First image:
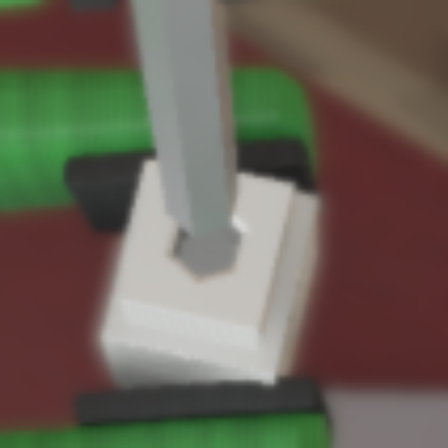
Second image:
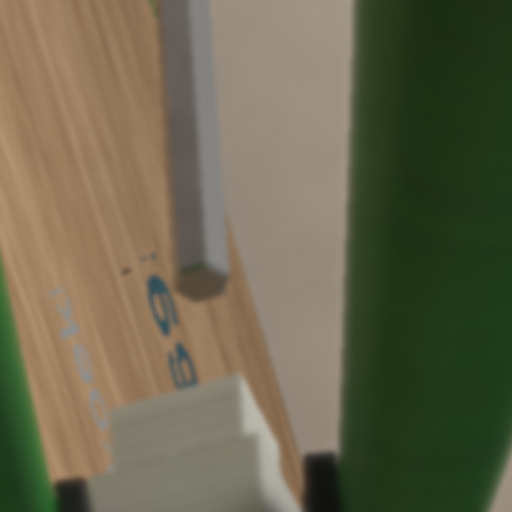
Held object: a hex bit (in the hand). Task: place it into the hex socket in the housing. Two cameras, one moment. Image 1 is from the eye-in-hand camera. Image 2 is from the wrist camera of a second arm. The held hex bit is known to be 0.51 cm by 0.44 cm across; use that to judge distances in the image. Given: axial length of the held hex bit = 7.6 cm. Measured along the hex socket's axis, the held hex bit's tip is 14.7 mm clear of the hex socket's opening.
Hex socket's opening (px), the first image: (207, 241)
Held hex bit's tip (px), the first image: (202, 202)
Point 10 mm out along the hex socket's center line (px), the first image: (202, 204)
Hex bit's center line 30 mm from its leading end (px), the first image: (185, 63)
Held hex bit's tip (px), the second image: (201, 285)
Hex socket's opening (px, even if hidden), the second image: (195, 427)
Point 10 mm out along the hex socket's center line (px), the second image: (189, 330)
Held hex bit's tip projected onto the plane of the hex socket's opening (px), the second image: (210, 426)
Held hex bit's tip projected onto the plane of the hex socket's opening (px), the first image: (208, 258)

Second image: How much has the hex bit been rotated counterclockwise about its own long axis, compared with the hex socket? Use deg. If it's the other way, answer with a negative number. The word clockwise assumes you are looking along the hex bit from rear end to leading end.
0.0
